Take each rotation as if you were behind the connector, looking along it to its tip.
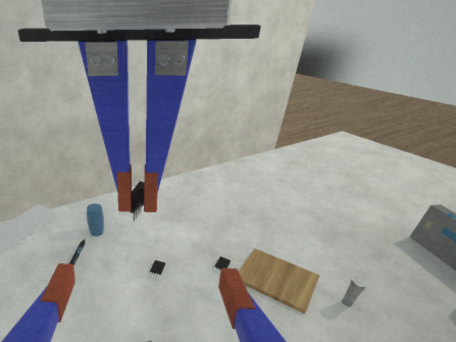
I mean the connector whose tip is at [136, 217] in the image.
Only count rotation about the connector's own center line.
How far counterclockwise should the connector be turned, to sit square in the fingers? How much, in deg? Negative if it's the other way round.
-27
